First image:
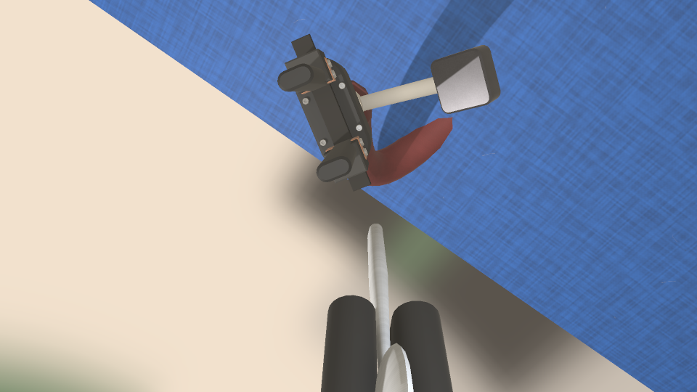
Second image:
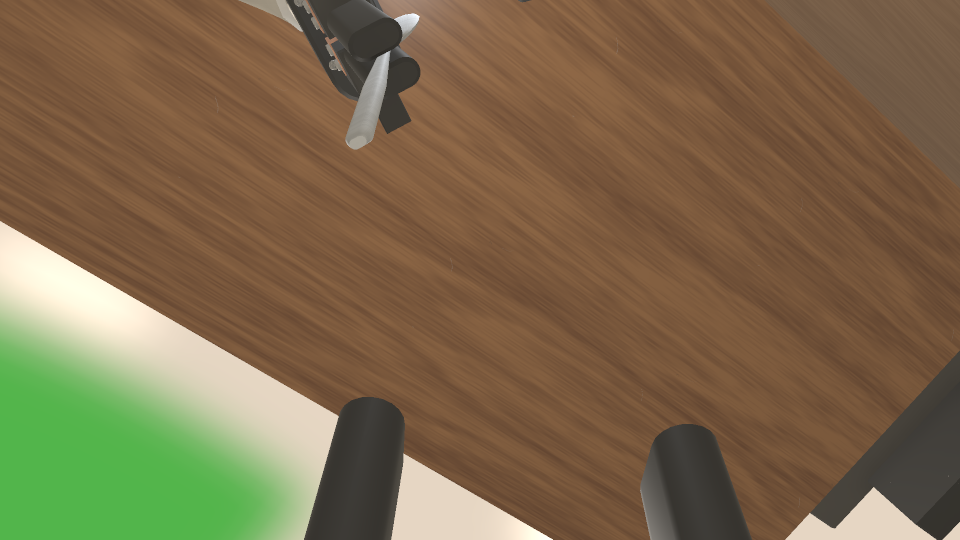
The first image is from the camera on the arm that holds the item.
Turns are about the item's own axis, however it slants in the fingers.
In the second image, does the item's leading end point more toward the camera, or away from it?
toward
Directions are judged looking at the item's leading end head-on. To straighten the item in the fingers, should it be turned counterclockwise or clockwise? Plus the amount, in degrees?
clockwise, 5°
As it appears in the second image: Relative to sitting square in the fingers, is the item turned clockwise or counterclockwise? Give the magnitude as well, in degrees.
counterclockwise, 5°
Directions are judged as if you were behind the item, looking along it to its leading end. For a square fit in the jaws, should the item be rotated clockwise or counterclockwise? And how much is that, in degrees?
counterclockwise, 5°
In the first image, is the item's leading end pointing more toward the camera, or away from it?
away
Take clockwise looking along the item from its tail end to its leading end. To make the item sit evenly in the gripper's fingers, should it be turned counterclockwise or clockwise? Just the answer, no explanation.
counterclockwise
